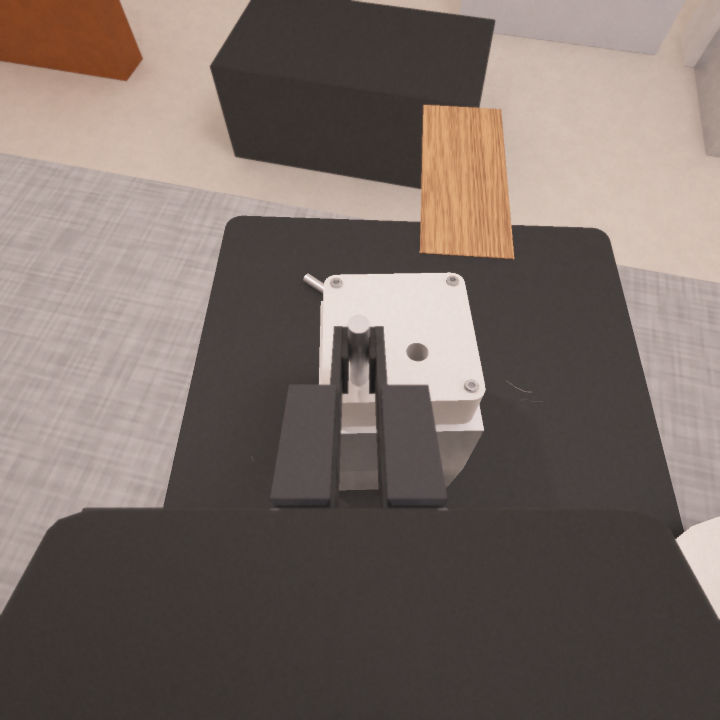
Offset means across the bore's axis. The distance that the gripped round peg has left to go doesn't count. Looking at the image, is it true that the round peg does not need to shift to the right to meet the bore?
No
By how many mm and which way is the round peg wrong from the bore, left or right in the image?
22 mm left
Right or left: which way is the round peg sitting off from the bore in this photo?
left
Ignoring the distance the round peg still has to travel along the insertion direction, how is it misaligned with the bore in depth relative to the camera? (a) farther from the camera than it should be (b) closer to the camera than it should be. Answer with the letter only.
b
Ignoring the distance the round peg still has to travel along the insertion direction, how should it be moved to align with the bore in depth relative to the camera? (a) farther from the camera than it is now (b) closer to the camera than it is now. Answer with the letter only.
a
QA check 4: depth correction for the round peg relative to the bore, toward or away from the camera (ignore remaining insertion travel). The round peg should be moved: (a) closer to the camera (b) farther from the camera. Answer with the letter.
b
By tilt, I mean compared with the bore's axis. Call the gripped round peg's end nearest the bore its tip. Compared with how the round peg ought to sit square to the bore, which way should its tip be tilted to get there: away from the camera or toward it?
Toward it
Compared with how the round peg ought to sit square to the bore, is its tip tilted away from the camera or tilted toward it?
Away from the camera
